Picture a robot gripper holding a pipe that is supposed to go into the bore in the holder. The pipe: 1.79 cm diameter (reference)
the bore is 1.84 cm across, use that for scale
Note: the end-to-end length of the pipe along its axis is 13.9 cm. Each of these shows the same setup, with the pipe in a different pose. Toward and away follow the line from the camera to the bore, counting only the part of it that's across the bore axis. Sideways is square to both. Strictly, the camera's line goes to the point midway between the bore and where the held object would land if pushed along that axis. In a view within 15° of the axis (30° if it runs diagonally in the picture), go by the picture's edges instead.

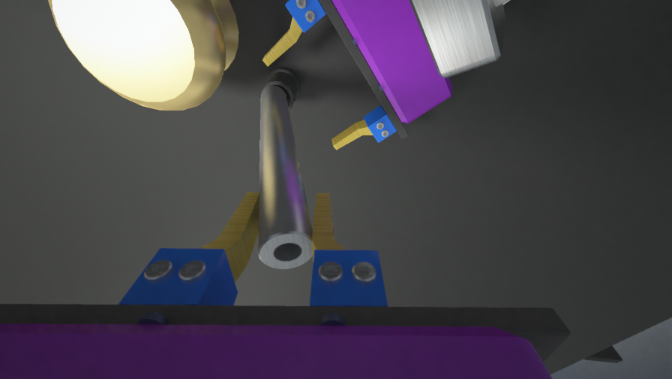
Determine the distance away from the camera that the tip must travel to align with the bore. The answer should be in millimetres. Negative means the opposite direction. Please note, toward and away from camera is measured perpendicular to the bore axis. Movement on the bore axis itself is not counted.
2
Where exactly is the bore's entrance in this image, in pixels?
[277, 98]

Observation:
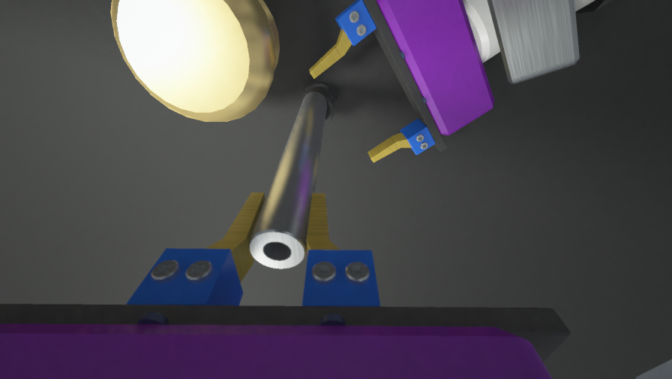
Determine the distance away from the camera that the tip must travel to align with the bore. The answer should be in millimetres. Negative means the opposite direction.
5
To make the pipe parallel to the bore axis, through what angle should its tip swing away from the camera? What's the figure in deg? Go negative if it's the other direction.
3
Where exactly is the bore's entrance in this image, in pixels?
[317, 110]

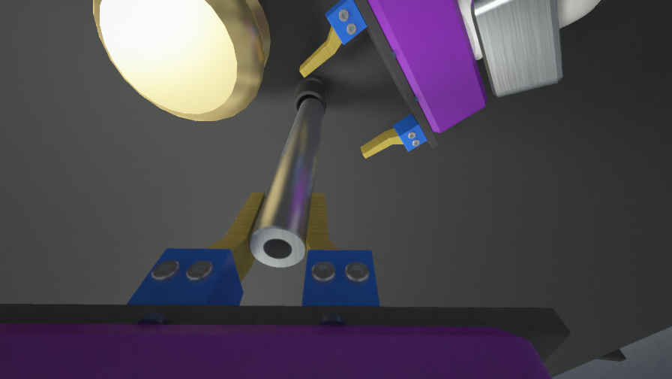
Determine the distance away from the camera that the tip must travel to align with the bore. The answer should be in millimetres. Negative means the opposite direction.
-1
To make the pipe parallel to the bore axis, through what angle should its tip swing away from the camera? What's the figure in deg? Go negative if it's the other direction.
-5
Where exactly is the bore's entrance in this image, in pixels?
[309, 107]

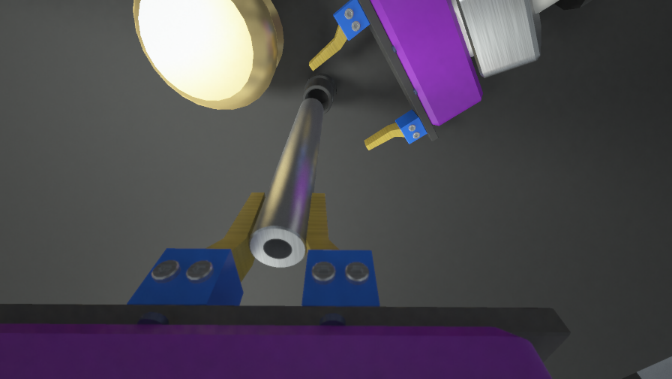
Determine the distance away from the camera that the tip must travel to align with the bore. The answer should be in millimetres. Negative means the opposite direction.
-2
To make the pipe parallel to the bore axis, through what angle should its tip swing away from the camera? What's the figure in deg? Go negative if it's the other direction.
-2
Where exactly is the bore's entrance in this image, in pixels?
[317, 100]

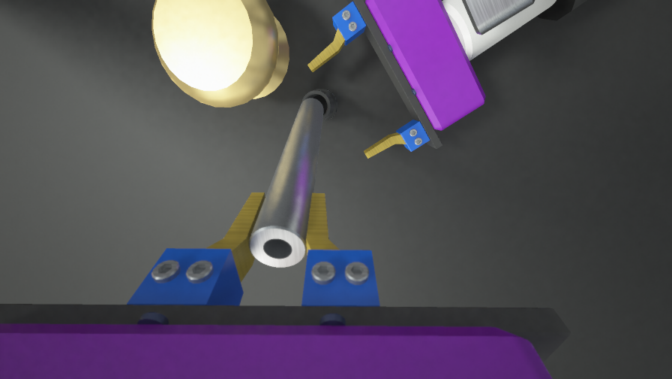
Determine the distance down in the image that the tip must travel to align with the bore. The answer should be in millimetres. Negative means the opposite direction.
-3
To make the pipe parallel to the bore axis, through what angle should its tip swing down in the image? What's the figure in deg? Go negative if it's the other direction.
15
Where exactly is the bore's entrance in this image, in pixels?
[315, 106]

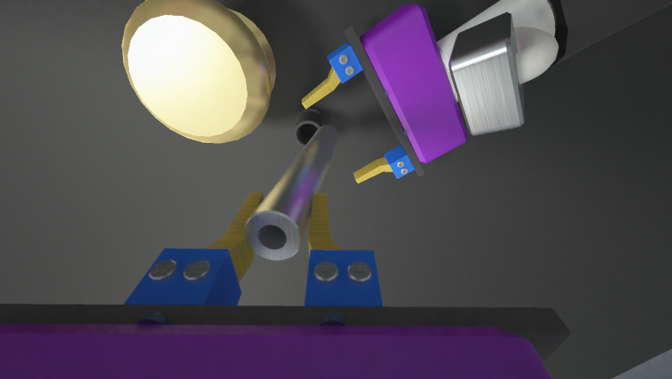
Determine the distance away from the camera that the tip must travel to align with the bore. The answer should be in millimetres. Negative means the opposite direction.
5
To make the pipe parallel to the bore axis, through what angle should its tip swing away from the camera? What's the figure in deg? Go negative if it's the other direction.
-9
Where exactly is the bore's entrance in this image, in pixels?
[308, 135]

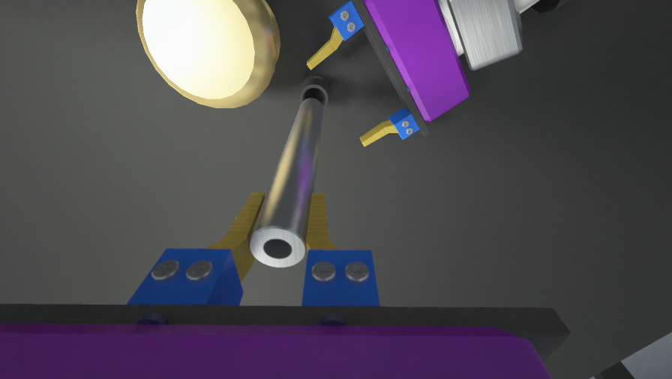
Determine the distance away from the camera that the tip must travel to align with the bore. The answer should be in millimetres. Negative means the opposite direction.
0
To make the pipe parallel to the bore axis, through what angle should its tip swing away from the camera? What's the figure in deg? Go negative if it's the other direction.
0
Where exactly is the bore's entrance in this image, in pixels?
[314, 99]

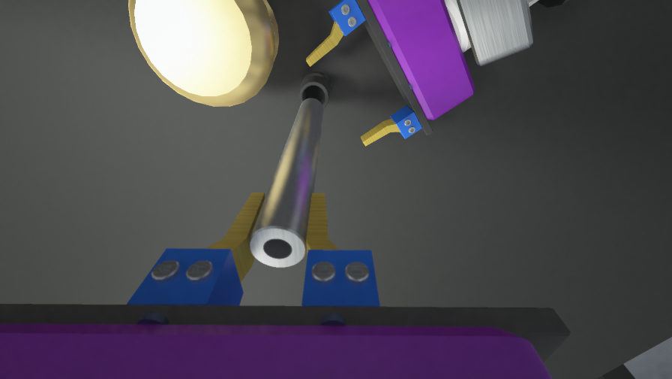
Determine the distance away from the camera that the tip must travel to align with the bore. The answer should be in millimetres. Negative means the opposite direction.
-3
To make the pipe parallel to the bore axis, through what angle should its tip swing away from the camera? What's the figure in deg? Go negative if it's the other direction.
0
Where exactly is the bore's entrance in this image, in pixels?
[313, 97]
